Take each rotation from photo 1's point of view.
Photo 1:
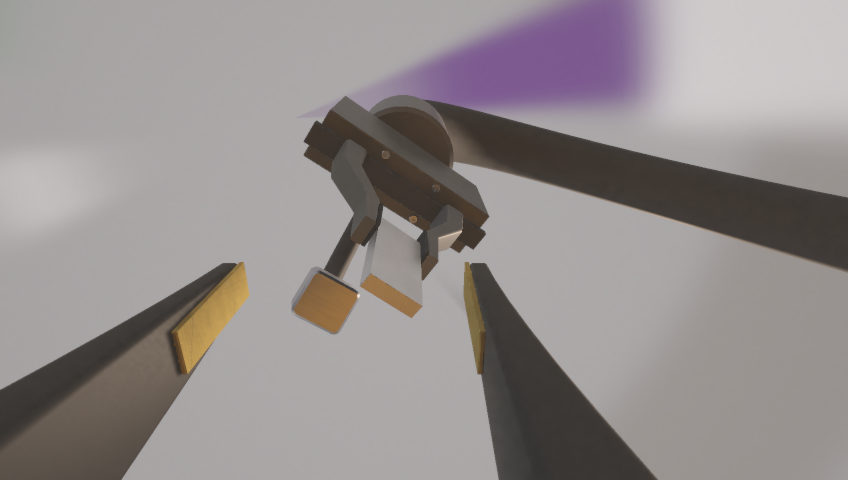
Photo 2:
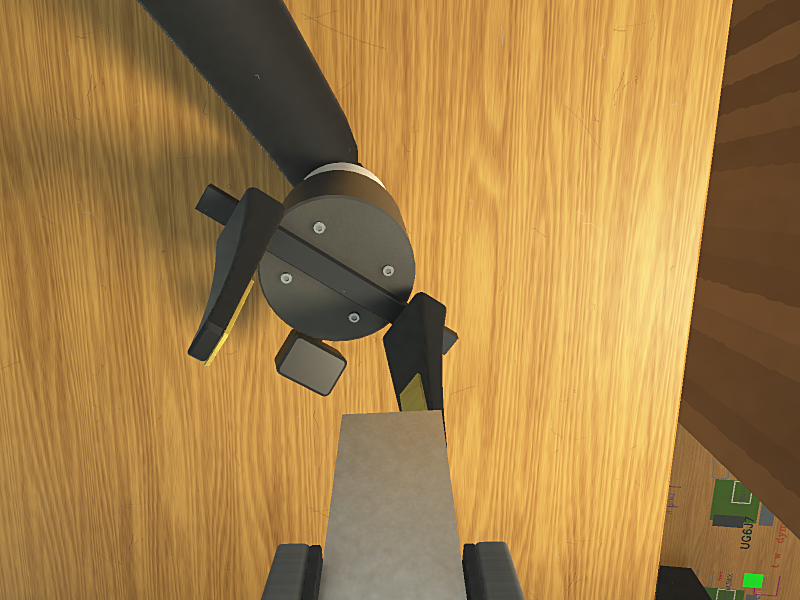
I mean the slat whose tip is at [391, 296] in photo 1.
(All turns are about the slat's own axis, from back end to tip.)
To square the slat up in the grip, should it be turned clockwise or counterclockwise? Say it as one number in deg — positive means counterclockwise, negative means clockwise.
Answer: 3
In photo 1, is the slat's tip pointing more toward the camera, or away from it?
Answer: toward
